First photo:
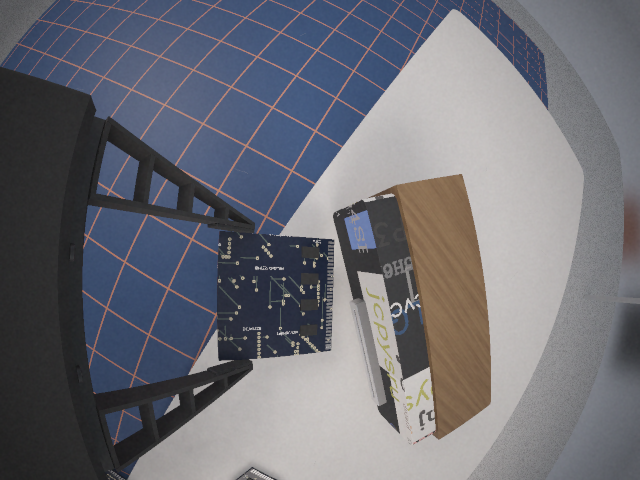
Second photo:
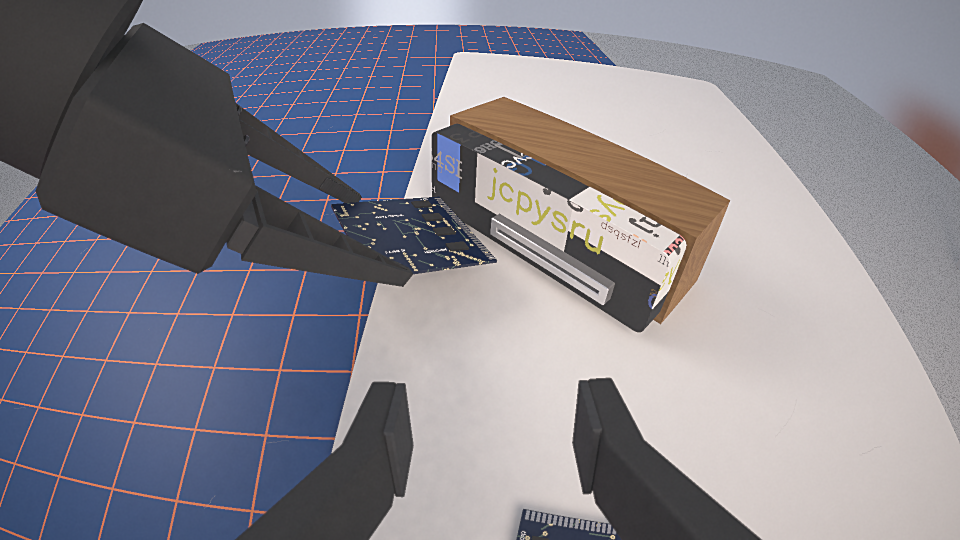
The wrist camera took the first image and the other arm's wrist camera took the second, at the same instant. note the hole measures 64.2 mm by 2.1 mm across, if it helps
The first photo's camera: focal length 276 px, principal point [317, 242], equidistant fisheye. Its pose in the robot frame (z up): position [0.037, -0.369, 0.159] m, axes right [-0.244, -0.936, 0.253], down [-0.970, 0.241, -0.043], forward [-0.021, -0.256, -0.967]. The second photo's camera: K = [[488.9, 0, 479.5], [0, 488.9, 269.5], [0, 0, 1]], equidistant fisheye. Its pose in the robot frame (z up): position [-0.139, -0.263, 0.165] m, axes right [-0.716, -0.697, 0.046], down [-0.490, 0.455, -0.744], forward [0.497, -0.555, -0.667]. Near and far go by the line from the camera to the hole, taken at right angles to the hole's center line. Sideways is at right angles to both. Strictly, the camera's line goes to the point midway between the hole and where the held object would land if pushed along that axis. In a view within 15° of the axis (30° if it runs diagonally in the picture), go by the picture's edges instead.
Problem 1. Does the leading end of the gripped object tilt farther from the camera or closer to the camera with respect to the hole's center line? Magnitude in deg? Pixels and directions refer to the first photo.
farther, 18.0°
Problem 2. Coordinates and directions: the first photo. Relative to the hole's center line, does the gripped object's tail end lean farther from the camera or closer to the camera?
closer
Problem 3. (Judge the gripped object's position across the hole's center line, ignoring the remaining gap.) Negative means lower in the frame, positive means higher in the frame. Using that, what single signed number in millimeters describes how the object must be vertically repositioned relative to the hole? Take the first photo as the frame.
-41 mm
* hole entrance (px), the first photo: [364, 357]
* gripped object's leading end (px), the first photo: [332, 296]
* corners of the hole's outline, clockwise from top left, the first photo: [353, 310], [354, 311], [374, 397], [373, 396]
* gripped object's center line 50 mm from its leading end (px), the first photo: [243, 297]
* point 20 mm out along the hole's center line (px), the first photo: [334, 368]
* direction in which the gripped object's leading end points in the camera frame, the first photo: [0.89, 0.06, 0.45]
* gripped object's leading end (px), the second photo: [465, 226]
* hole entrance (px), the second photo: [544, 259]
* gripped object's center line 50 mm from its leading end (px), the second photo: [375, 235]
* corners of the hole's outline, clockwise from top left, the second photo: [497, 228], [597, 290], [596, 293], [497, 232]
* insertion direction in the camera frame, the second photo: [0.70, -0.45, 0.56]
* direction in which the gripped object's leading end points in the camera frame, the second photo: [0.84, -0.12, 0.52]
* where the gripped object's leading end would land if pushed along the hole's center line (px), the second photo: [480, 218]
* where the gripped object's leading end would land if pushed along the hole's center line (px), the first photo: [349, 290]
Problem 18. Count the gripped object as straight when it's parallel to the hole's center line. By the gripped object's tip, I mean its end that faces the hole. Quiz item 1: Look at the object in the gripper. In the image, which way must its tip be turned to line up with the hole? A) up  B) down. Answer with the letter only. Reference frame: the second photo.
A
